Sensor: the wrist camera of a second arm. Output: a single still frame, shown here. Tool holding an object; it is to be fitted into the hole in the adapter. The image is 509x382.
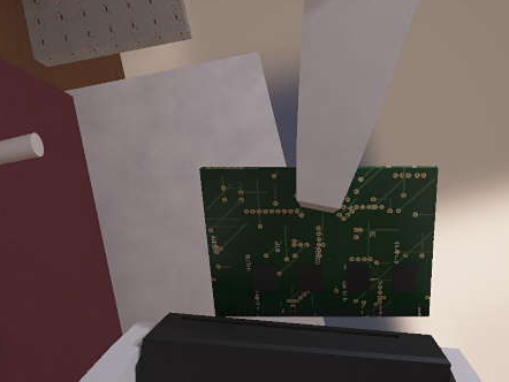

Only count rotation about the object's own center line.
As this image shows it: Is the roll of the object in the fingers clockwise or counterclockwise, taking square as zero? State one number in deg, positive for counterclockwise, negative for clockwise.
-3
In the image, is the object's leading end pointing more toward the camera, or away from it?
Away
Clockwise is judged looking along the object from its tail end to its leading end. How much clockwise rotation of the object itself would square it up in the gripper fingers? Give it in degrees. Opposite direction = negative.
-3
